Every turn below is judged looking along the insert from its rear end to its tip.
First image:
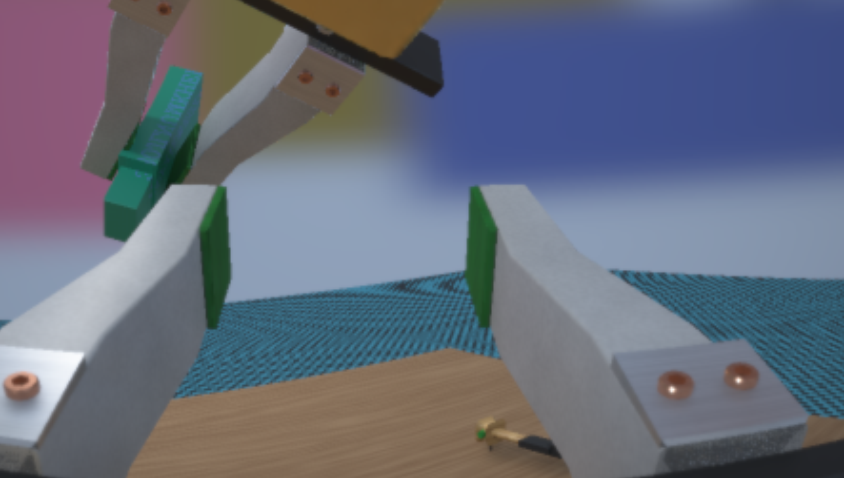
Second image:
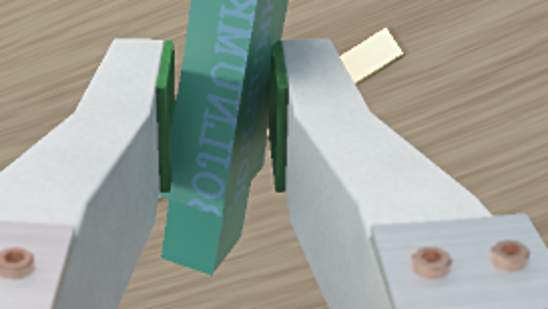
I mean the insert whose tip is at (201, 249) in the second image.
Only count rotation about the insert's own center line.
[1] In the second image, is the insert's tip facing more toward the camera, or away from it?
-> Away

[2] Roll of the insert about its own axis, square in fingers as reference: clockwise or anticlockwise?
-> Clockwise
